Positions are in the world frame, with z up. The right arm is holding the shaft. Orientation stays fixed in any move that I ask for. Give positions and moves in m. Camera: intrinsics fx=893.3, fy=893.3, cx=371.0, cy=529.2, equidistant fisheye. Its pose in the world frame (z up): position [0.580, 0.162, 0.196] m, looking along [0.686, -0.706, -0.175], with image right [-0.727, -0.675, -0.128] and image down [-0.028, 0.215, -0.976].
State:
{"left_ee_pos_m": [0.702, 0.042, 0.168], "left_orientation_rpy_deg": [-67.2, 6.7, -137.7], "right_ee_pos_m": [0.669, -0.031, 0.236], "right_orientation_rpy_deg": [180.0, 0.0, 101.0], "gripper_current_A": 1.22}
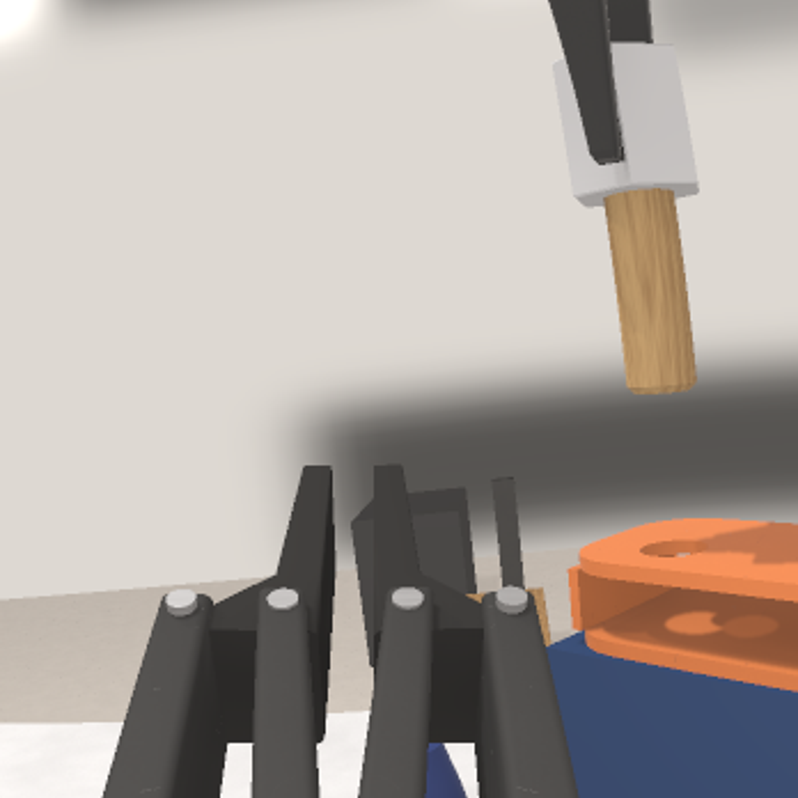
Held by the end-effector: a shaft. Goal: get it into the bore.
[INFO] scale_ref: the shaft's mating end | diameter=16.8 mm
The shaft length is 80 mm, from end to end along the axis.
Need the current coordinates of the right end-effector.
[0.669, -0.031, 0.236]
